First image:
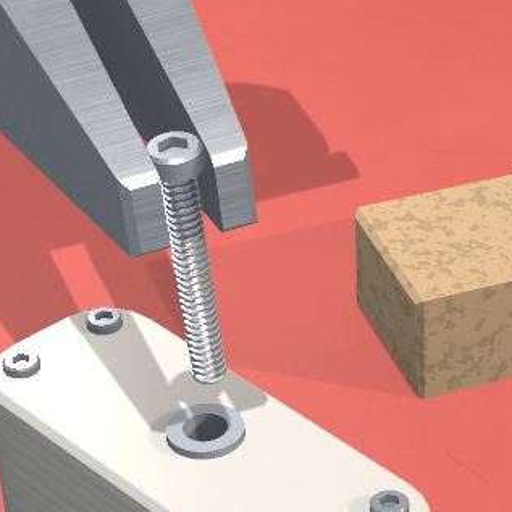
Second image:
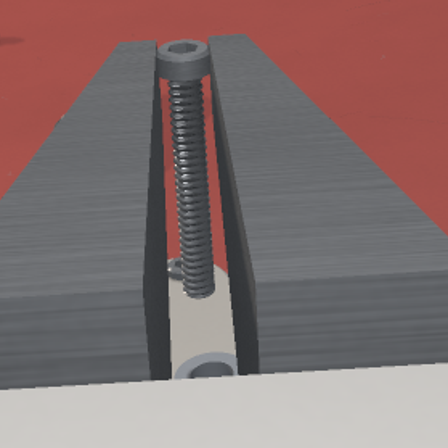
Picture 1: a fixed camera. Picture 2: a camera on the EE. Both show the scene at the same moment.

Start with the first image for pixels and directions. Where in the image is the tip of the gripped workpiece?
[209, 374]
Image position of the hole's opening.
[205, 427]
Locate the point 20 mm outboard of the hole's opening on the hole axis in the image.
[193, 287]
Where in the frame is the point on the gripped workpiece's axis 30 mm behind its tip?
[174, 152]
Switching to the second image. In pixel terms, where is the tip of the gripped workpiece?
[199, 290]
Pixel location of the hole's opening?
[211, 374]
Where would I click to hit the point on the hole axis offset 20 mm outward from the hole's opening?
[191, 230]
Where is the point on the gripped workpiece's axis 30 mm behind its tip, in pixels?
[183, 56]
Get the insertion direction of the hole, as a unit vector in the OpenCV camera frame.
[0.14, 0.91, 0.39]
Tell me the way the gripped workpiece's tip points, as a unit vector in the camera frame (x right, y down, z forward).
[0.08, 0.92, 0.39]
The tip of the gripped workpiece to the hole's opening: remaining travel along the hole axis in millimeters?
9.9 mm
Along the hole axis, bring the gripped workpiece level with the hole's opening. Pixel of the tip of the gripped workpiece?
[209, 359]
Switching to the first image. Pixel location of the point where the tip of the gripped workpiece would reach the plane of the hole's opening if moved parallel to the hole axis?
[215, 442]
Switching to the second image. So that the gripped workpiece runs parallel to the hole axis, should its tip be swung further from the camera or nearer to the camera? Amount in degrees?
0°
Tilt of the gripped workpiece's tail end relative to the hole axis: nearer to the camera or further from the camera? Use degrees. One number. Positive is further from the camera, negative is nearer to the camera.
0
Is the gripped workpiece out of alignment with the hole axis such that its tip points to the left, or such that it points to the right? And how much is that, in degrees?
Left, 4°
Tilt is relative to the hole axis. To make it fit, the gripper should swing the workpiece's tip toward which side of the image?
Right
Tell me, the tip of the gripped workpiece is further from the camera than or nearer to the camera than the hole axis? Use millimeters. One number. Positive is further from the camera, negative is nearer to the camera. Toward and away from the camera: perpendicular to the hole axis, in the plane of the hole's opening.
+3.2
